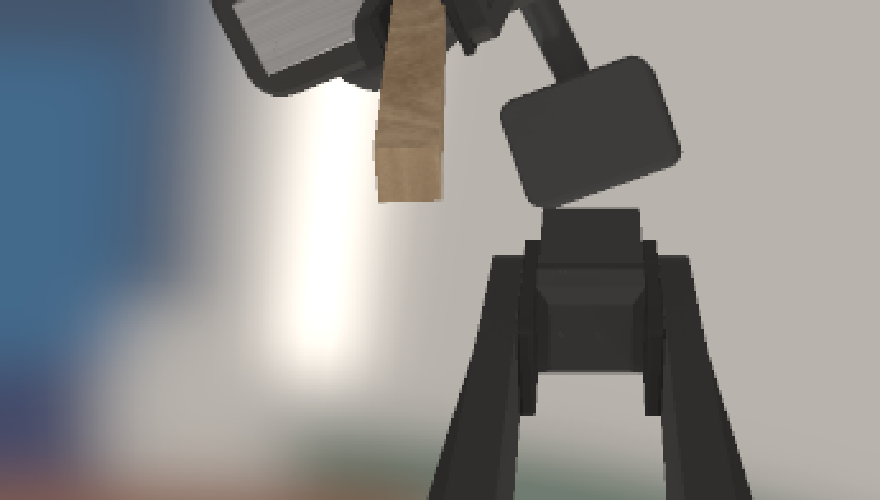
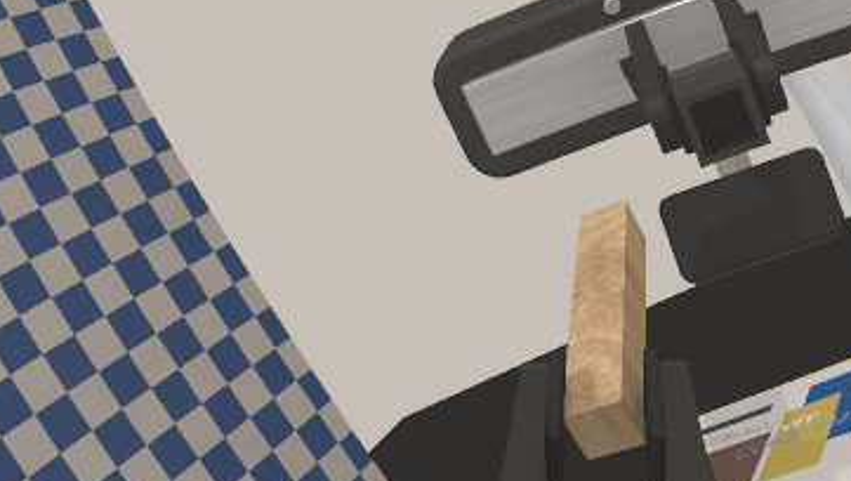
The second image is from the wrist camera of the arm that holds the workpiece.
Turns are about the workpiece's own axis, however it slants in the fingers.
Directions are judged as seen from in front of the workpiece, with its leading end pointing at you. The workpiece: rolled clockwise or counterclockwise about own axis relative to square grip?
Clockwise

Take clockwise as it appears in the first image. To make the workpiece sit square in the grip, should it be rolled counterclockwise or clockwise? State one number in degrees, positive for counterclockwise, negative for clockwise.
23.1
